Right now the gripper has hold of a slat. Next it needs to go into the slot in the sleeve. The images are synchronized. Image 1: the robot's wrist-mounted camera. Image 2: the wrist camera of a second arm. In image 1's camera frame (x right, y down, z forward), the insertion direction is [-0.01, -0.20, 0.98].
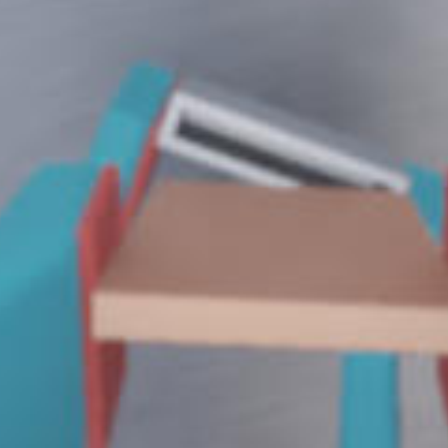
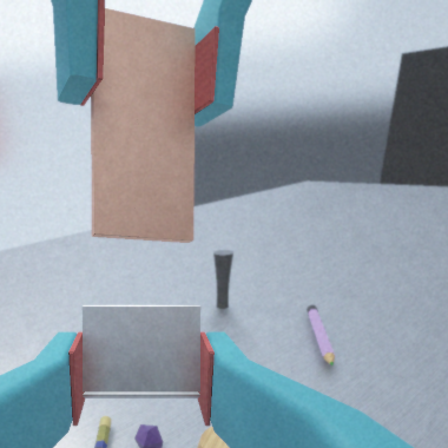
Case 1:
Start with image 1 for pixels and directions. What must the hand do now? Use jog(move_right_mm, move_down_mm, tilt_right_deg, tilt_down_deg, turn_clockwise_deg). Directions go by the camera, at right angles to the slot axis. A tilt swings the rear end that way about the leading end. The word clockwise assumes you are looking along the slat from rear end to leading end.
jog(0.1, -2.5, 0, 0, 18)
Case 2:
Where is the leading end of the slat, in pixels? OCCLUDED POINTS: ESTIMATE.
[282, 201]
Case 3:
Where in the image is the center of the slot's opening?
[283, 162]
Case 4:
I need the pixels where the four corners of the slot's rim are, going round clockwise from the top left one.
[182, 107], [394, 187], [383, 216], [171, 137]
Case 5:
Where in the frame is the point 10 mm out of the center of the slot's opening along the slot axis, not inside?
[283, 171]
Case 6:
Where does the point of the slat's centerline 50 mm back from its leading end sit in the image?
[282, 278]
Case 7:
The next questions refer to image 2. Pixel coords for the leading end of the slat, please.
[143, 239]
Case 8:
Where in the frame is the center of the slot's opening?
[141, 305]
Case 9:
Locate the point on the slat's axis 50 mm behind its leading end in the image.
[143, 82]
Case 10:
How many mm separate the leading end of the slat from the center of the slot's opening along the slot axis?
22 mm
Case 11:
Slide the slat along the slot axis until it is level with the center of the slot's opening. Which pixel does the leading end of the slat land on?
[143, 305]
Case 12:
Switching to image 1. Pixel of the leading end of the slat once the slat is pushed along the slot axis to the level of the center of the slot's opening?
[282, 178]
